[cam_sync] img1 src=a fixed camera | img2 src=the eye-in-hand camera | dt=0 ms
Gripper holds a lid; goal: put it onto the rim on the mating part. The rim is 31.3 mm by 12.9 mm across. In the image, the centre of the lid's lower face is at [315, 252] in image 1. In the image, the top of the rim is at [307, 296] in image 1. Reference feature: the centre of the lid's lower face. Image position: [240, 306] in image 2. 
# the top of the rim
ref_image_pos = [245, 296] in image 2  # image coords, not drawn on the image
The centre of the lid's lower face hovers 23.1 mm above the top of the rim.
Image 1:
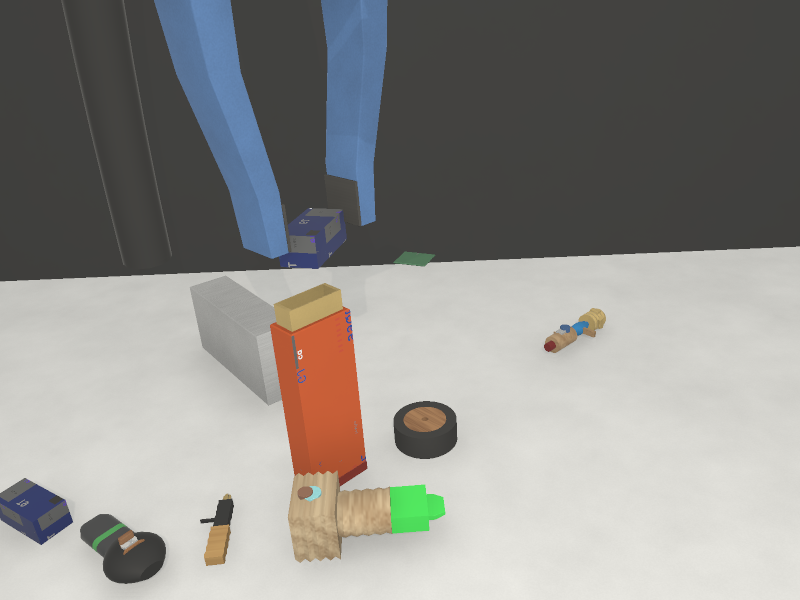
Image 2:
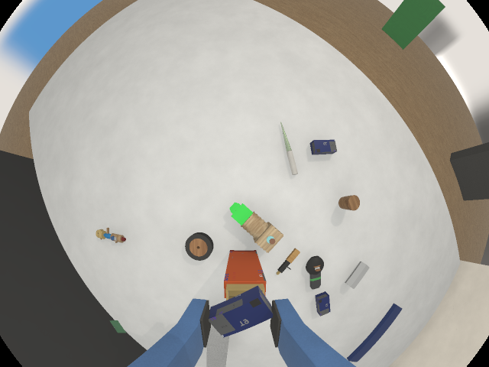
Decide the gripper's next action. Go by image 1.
Roll the lid 30° clockwise, as seen from its rear end. Shift the lid 6.2 mm left and 2.1 mm to the far side. Then push it straight on.
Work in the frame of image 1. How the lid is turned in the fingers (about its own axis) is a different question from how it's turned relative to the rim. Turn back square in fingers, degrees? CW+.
+30°
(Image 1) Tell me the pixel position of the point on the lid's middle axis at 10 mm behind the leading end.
[312, 232]
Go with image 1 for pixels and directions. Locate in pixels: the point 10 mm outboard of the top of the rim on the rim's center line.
[305, 278]
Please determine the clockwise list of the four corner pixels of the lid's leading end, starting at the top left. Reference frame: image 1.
[280, 267], [311, 238], [346, 239], [318, 269]
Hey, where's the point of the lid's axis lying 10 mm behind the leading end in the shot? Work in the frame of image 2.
[240, 314]
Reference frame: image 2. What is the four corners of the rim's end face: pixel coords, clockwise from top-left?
[225, 289], [264, 289], [264, 302], [226, 302]
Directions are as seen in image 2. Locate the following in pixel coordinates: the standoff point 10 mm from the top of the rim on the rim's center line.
[245, 302]
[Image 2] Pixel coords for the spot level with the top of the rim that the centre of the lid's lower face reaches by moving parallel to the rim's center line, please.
[240, 291]
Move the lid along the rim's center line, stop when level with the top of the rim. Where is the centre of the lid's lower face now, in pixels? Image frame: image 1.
[320, 296]
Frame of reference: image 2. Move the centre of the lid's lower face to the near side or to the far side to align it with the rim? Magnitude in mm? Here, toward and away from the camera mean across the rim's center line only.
5.3 mm to the far side
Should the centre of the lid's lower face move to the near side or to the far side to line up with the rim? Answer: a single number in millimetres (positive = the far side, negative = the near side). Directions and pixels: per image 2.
+5.3
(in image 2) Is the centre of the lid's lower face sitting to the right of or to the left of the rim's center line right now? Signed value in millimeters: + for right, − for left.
-3.8
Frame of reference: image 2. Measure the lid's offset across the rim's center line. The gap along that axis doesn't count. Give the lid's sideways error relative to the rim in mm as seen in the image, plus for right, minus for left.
-3.8 mm
